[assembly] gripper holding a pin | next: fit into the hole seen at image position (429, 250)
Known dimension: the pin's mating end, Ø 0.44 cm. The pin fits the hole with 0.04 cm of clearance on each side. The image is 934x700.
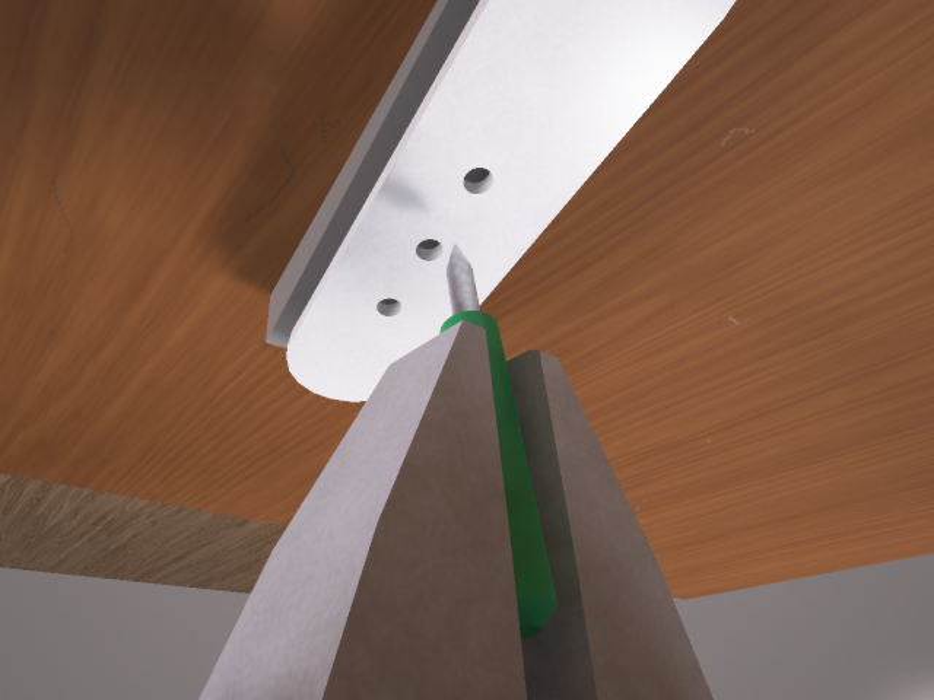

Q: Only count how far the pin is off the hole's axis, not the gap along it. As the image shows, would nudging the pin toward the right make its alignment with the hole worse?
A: Yes
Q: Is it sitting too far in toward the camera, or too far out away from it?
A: Too far in toward the camera
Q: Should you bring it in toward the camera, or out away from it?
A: Out away from it
